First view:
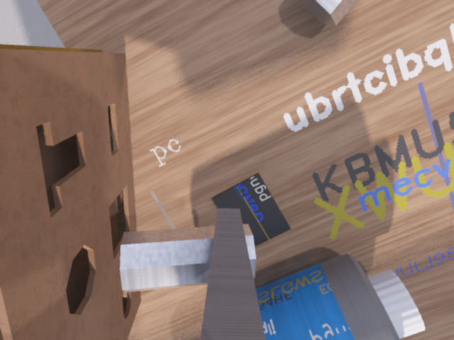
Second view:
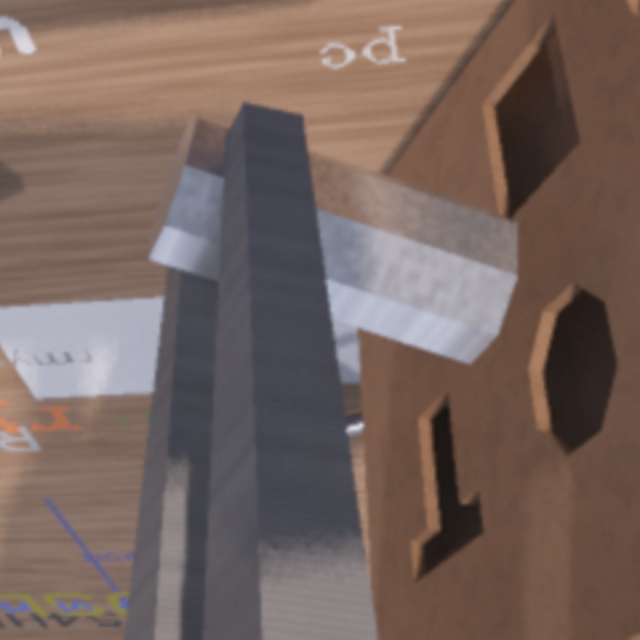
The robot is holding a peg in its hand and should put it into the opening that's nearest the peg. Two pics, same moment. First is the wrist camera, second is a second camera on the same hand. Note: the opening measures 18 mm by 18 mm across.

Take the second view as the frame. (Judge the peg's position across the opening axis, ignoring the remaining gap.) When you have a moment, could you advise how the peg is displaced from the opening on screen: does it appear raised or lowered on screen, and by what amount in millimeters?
Raised, 7.2 mm
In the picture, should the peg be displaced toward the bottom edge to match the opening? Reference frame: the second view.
Yes
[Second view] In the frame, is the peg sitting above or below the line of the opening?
Above
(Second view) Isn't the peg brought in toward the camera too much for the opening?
No
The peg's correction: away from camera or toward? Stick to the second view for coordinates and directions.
Toward the camera.
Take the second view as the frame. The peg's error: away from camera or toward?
Away from the camera.
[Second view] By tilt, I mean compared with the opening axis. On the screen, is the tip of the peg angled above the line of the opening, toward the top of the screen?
No
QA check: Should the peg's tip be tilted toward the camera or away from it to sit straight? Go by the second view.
The tip should be tilted 6° away from the camera.
